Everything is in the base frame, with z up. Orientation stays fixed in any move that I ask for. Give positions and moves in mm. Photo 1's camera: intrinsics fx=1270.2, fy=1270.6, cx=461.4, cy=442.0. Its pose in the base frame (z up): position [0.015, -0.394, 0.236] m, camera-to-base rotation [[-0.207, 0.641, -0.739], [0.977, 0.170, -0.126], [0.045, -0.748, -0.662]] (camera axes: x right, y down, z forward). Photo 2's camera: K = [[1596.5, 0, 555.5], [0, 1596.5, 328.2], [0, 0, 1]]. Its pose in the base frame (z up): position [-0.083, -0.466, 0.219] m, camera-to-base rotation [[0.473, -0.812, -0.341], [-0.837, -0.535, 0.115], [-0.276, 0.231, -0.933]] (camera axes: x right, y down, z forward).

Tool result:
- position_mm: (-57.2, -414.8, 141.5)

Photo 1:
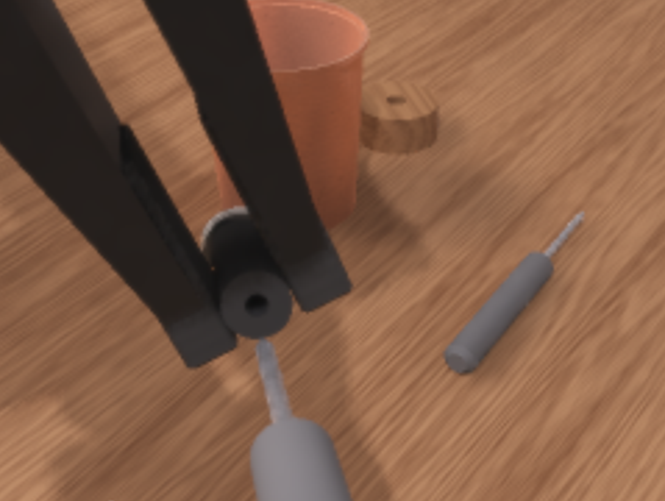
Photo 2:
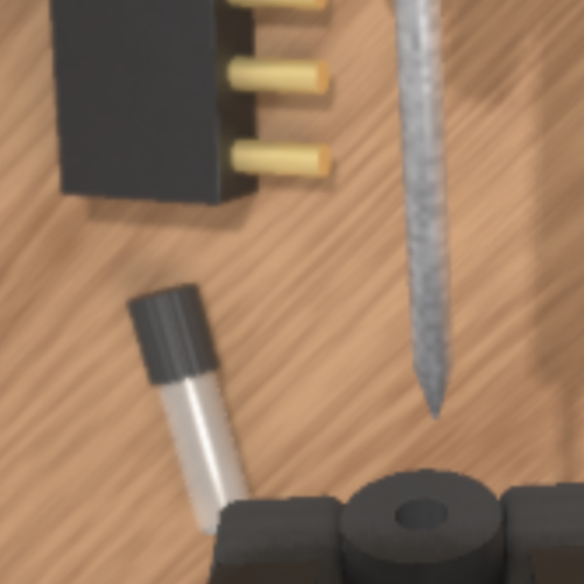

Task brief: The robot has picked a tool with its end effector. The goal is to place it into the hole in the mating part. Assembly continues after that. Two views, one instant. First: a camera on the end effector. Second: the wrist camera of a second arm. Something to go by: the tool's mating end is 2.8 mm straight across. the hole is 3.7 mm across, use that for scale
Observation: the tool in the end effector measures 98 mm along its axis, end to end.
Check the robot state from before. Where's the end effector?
(-57.2, -414.8, 141.5)
